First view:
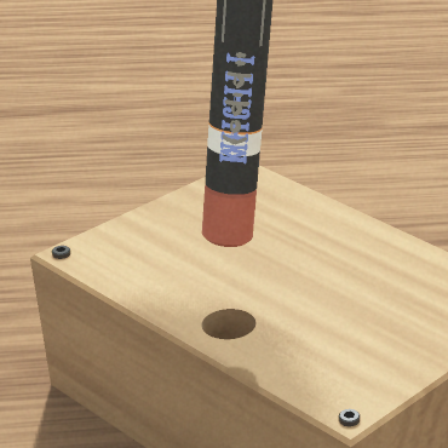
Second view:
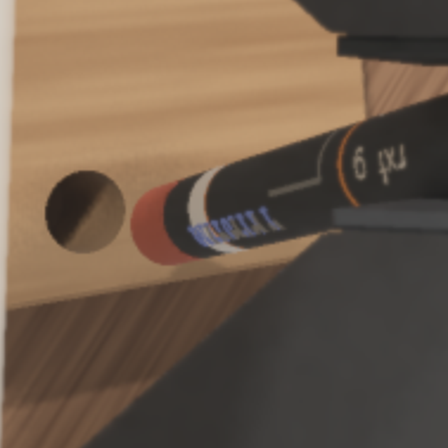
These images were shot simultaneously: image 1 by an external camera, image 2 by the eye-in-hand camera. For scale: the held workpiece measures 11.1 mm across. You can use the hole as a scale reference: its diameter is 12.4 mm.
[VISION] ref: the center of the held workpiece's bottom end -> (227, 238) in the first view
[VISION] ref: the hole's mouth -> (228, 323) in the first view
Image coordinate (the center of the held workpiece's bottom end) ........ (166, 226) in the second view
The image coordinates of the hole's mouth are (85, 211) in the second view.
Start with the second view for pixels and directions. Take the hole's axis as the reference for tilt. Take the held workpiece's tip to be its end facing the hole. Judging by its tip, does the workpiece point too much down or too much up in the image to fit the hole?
down
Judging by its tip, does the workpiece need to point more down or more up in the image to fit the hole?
up
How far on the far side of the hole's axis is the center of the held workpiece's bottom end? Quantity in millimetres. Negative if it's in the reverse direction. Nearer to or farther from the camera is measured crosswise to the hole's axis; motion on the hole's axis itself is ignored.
2.4
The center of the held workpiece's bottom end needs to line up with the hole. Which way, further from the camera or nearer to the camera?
Nearer
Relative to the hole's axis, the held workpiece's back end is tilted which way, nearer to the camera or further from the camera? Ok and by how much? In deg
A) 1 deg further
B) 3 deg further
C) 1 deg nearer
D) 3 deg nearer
D
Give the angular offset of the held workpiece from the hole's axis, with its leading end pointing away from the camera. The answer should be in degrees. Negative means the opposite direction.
3
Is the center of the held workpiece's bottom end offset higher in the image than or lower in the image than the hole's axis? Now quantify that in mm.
Lower, 0.2 mm
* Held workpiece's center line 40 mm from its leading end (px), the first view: (240, 59)
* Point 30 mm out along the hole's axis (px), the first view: (221, 209)
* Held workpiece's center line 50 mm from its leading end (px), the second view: (334, 180)
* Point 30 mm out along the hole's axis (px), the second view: (168, 224)
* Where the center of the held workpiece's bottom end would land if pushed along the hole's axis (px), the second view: (100, 215)
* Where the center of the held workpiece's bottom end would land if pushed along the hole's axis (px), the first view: (232, 329)
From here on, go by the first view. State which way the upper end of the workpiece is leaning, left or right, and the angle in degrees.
Right, 7 degrees
